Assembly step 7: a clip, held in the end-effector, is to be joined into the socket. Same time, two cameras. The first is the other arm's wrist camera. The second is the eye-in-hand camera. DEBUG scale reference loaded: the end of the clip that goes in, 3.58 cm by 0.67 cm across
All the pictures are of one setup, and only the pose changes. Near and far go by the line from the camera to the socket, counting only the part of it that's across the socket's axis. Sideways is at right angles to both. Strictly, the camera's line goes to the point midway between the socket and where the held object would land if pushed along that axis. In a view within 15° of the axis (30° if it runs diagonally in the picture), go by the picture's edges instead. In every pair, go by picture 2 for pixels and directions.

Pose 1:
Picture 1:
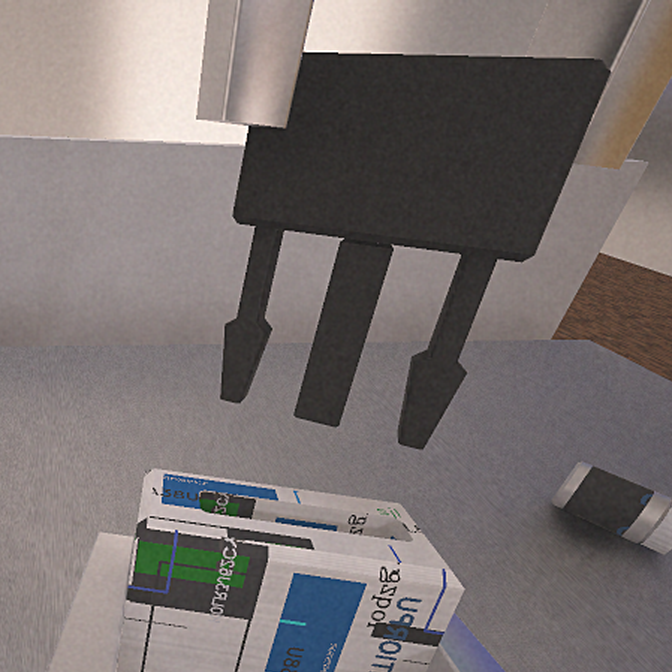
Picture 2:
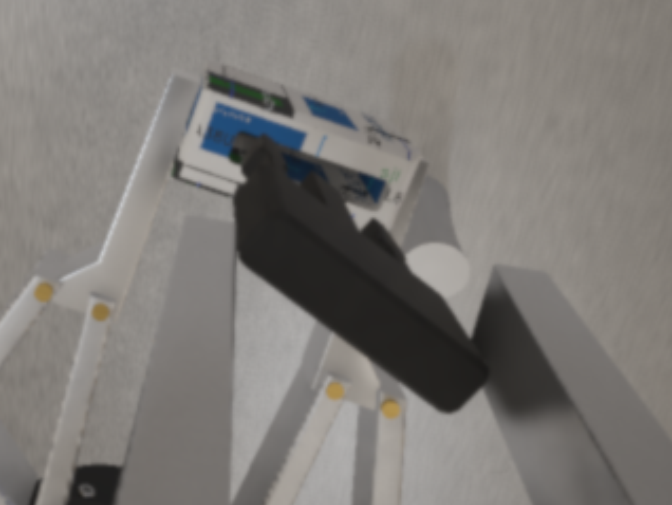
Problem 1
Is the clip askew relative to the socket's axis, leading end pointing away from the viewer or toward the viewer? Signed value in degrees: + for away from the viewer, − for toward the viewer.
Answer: 0

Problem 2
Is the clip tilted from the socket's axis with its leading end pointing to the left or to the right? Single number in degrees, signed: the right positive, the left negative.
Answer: 0

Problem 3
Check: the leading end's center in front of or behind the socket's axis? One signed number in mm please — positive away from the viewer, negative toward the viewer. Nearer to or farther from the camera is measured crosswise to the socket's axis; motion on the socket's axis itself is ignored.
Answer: -2.1
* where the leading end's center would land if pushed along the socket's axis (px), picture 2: [303, 164]
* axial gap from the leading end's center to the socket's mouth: 18.1 mm

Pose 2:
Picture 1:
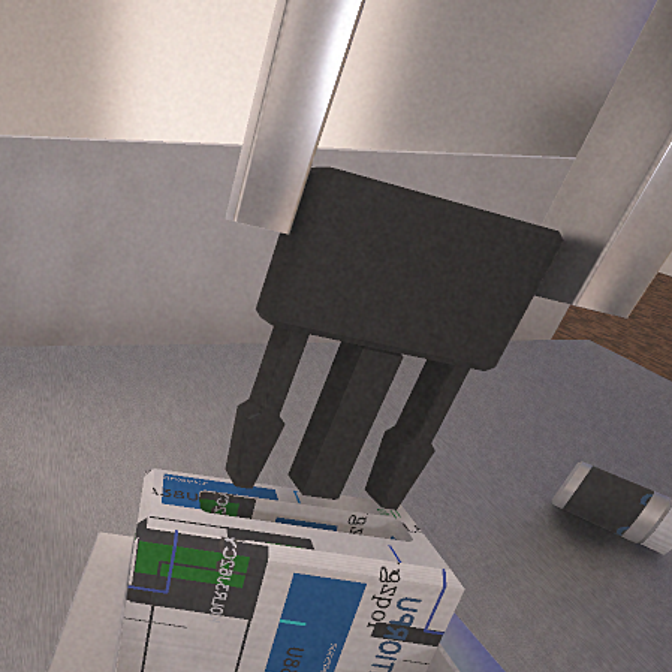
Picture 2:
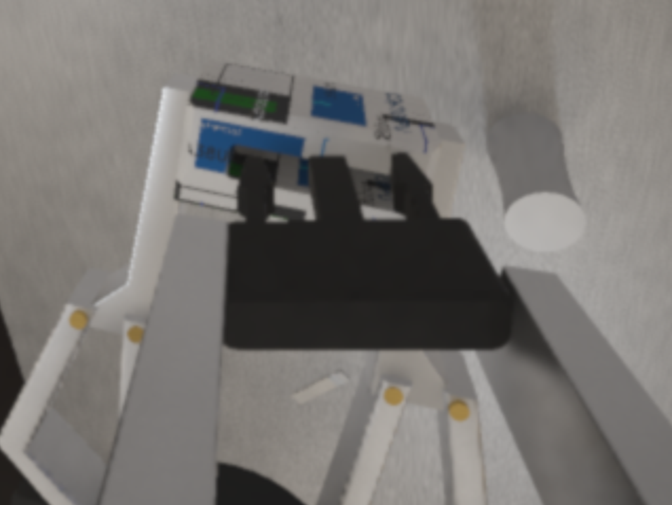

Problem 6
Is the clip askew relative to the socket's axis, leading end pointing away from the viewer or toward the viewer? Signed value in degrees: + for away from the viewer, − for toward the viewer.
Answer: -2

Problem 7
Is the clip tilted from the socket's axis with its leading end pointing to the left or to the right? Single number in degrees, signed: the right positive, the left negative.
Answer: -6

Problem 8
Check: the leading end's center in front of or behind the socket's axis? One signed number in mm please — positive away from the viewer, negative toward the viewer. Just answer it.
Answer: -3.5
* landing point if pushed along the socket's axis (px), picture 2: [326, 162]
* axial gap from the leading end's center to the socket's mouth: 3.5 mm

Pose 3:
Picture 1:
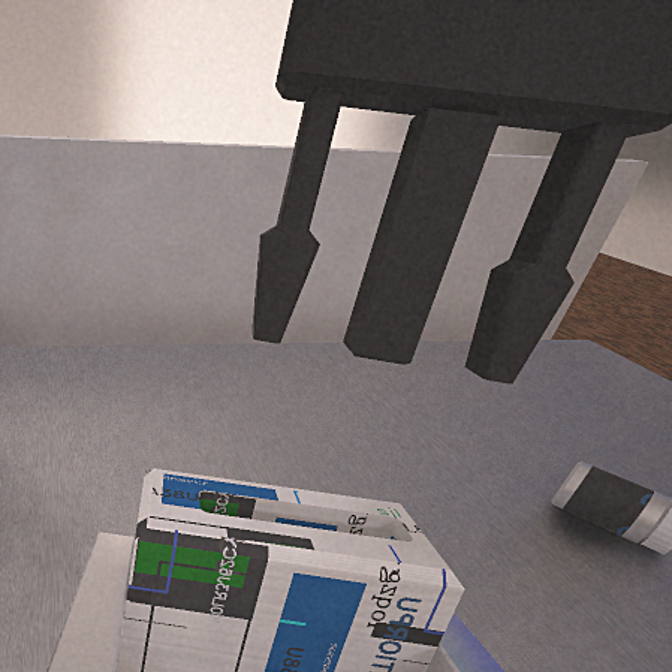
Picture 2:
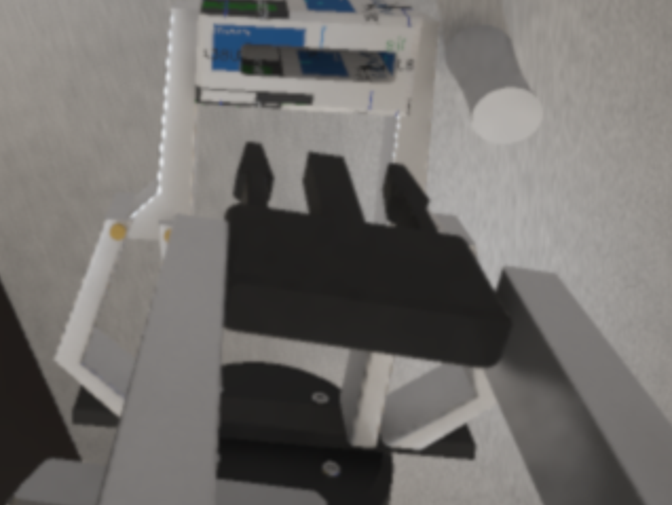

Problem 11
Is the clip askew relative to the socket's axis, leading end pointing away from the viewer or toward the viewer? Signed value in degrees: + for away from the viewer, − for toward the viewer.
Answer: -1

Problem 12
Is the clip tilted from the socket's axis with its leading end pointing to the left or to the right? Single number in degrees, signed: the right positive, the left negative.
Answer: -1

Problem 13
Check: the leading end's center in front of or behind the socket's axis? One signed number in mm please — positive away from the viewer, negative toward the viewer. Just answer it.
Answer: 11.0
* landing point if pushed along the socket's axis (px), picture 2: [309, 110]
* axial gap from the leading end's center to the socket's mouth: 32.1 mm

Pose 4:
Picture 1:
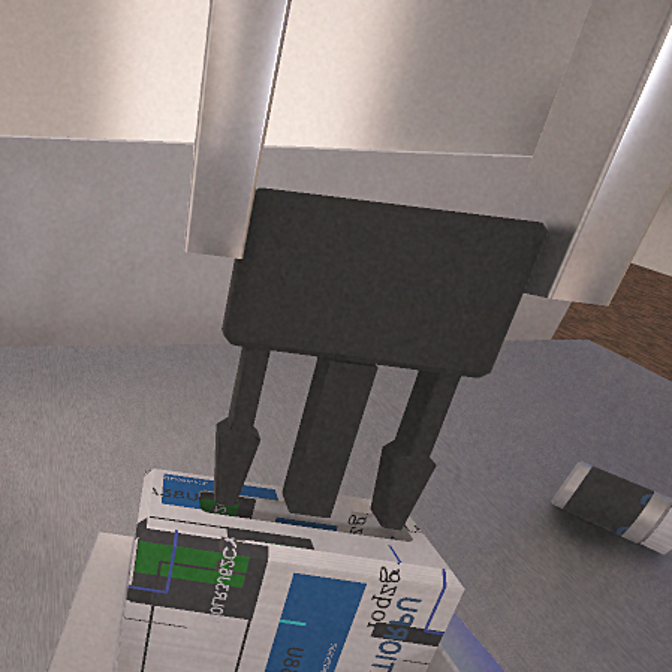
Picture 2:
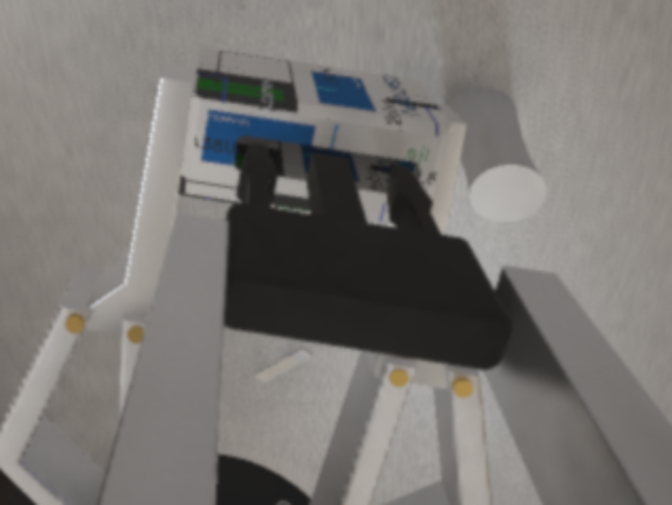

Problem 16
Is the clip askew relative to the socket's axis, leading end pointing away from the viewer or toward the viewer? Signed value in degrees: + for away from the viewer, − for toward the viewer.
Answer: 0

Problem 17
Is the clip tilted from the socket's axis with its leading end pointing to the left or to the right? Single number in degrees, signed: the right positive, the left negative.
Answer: 0

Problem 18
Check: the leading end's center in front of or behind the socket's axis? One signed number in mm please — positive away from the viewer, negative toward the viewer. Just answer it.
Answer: 0.0
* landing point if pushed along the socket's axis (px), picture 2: [325, 166]
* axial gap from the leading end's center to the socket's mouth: 1.6 mm
